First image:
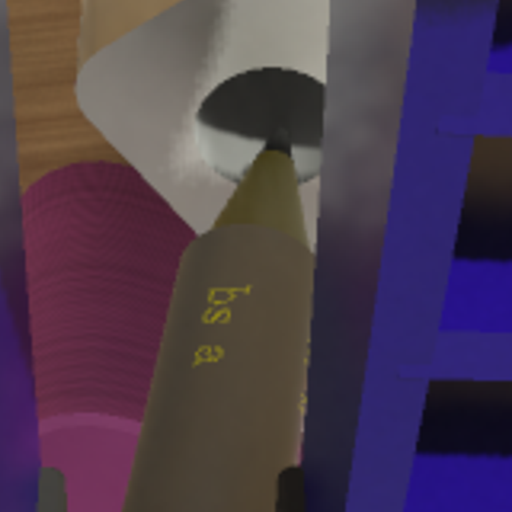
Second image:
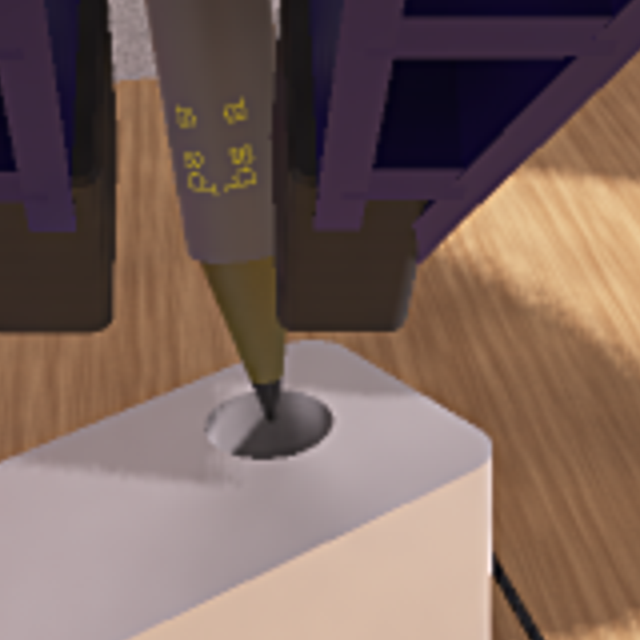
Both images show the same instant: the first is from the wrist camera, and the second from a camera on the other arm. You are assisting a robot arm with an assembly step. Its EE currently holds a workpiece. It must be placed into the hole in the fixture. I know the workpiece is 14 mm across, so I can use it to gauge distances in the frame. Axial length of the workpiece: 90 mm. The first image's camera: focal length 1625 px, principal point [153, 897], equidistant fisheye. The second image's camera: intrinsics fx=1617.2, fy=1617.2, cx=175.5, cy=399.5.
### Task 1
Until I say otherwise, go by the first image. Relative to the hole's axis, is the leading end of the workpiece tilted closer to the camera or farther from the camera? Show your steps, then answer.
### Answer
Leading end at [280, 132]
30 mm back along its center line: [241, 330]
If it were straight, that would be at [297, 314]
The difference has a component of 15.4 px farther from the camera
At about 8.09 px/mm, that's 15.4 / 8.09 = 1.9 mm
Its back end leans asin(1.9 / 30) = 4° that way, so its leading end points closer to the camera
Answer: closer
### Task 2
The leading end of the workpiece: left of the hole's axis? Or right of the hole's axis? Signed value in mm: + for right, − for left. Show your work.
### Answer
Leading end at [280, 132], hole at [270, 130]
Gap along the axis ≈ 1.2 mm
Pushed straight in, it lands at [280, 126]
Its miss has a component of 9.8 px right
Scale that way ≈ 9.59 px/mm
Offset = 9.8 / 9.59 = 1.0 mm
Answer: 1.0
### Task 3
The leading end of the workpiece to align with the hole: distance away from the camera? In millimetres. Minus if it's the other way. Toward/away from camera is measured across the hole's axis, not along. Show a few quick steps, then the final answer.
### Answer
The first image: leading end at [280, 132], hole at [270, 130]
The second image: leading end at [272, 419], hole at [269, 423]
Let g be the gap along the axis, d the offset away from the first image's camera, and s the offset to the right in the first image
s ≈ 1.0 mm
In the first image it looks 0.3 mm out along the axis: 0.56 g + 0.83 d = 0.3
In the second image it looks 0.4 mm out along the axis: 0.84 g - 0.04 d - 0.54 s = 0.4
Solving: g = 1.1 mm, d = -0.4 mm
Answer: 0.4
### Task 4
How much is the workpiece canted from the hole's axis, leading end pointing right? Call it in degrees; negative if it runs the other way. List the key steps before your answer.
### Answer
Leading end at [280, 132]
30 mm back along its center line: [241, 330]
If it were straight, that would be at [297, 314]
The difference has a component of 57.1 px left
At about 10.93 px/mm, that's 57.1 / 10.93 = 5.2 mm
Its back end leans asin(5.2 / 30) = 10° that way, so its leading end points right
Answer: 10
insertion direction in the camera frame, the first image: [0.00, -0.88, 0.48]
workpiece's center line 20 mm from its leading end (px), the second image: [248, 266]
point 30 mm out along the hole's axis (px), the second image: [253, 203]
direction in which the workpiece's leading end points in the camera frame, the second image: [0.16, 0.92, 0.37]
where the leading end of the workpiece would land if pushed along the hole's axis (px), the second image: [273, 427]
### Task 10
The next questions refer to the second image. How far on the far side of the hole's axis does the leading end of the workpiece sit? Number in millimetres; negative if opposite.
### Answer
-1.0
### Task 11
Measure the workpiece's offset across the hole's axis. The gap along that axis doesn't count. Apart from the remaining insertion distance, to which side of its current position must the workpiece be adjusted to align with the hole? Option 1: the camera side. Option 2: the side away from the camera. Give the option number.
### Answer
2
